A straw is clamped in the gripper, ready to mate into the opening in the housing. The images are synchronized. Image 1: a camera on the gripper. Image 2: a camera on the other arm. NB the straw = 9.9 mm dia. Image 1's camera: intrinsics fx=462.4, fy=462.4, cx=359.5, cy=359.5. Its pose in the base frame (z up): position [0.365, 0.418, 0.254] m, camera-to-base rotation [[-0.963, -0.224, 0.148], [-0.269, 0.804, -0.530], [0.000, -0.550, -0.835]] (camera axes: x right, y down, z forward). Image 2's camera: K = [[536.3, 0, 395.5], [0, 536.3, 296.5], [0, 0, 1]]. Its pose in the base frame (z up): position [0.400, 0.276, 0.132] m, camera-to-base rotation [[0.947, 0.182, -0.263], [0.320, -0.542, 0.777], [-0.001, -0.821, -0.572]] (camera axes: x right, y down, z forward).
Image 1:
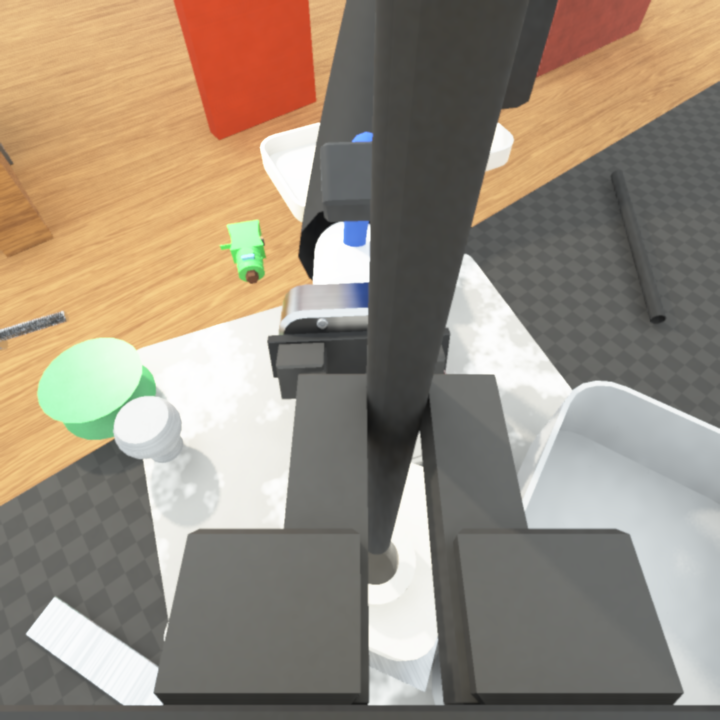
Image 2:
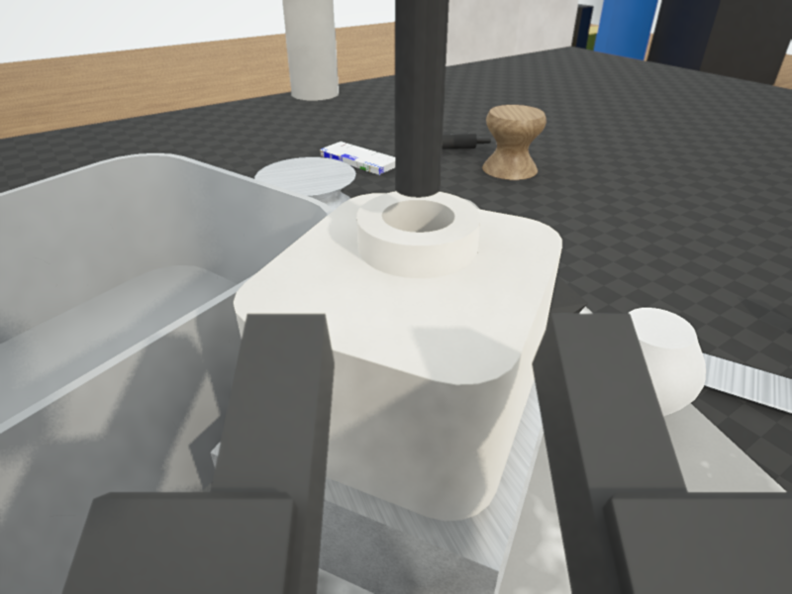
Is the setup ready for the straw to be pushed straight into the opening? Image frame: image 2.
No. Move the straw 4.7 mm to the far side. Then push it straight in.
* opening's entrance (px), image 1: (375, 558)
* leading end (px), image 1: (376, 539)
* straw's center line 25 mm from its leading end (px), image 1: (379, 521)
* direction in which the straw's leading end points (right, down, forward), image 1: [0.00, 0.55, 0.84]
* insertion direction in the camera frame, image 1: [0.00, 0.55, 0.84]
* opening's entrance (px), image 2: (418, 215)
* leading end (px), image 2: (417, 188)
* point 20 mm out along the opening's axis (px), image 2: (420, 130)
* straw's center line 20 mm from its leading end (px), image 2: (419, 93)
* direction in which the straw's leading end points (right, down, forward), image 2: [0.00, 0.82, 0.57]
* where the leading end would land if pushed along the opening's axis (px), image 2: (416, 224)
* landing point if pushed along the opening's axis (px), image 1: (375, 545)
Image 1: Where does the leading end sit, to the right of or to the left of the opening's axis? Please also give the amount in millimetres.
0.3 mm right
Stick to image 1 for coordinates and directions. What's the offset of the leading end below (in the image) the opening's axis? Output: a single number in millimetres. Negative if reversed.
-4.7
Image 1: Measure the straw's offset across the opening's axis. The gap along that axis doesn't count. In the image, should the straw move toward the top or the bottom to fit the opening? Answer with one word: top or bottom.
bottom
